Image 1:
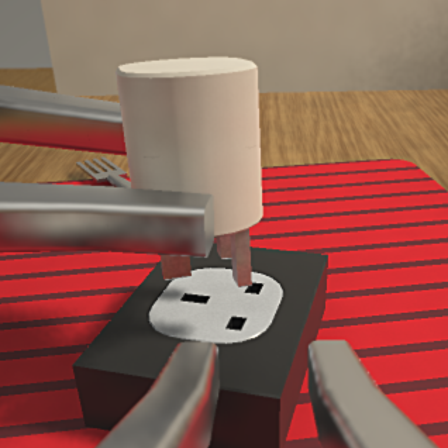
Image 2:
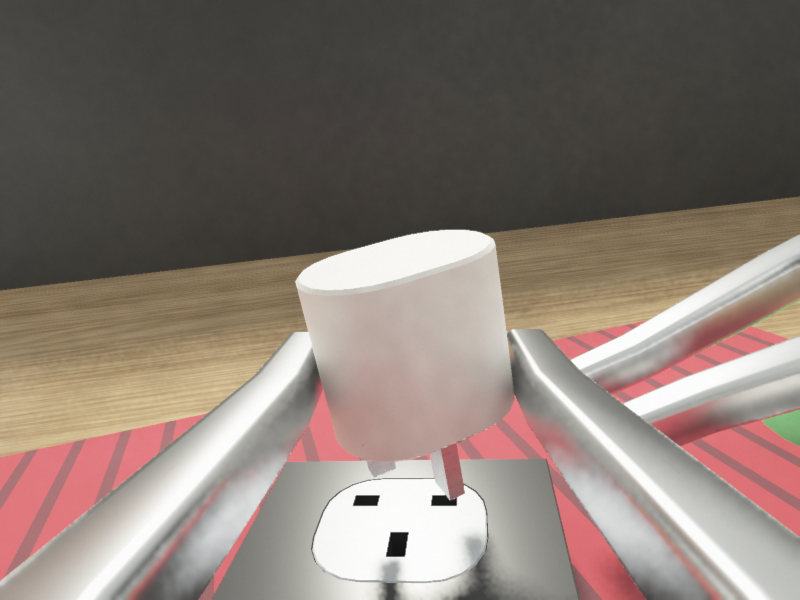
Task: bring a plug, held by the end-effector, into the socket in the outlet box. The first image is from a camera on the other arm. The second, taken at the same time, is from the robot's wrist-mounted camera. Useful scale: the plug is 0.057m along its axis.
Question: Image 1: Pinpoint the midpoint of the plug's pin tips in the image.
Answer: [202, 273]
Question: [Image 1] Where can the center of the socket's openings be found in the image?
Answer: [217, 301]
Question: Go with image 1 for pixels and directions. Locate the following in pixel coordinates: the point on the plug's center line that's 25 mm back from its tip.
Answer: [194, 189]
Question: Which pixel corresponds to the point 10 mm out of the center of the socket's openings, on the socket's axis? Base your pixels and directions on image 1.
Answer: [215, 274]
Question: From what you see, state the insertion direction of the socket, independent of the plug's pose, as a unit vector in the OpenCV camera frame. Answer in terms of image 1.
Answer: [0.02, 0.84, 0.54]
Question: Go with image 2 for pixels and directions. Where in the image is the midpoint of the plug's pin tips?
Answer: [436, 473]
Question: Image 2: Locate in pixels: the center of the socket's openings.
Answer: [401, 523]
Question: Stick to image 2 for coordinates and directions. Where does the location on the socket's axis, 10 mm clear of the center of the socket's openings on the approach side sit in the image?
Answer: [397, 491]
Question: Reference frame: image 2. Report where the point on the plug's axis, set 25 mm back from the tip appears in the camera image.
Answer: [419, 386]
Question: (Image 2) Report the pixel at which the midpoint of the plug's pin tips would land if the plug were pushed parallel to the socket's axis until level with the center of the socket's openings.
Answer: [440, 525]
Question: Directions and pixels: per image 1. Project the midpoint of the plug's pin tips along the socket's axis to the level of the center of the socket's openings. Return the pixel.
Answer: [205, 318]
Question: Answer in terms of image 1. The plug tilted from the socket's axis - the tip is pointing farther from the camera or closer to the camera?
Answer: closer
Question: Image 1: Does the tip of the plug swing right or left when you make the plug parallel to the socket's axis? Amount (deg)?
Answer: 1 degree left
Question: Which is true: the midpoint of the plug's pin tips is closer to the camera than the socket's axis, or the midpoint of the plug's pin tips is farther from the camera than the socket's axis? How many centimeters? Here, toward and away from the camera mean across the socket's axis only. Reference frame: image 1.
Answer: 0.97 cm closer
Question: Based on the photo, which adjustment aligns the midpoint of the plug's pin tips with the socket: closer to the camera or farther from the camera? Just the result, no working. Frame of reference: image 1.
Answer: farther
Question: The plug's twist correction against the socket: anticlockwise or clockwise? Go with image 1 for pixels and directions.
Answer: The twist correction is clockwise.
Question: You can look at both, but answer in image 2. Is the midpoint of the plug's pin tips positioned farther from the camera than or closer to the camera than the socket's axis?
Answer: closer
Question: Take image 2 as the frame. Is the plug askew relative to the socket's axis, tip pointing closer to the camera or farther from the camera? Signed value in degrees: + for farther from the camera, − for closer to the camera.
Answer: 2
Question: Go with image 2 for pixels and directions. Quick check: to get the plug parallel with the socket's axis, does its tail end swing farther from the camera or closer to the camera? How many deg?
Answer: 2 degrees farther
